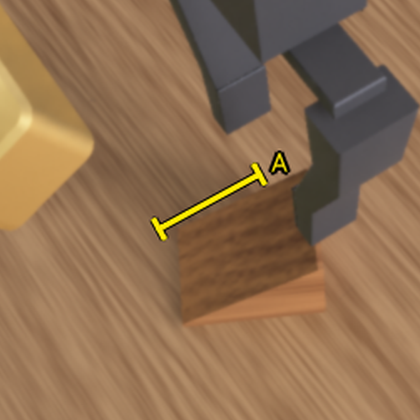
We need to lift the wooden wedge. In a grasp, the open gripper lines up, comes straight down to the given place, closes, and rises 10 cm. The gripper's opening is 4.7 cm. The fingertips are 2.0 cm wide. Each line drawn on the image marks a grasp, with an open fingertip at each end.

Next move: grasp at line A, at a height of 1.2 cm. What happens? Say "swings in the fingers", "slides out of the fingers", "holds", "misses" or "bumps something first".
slides out of the fingers
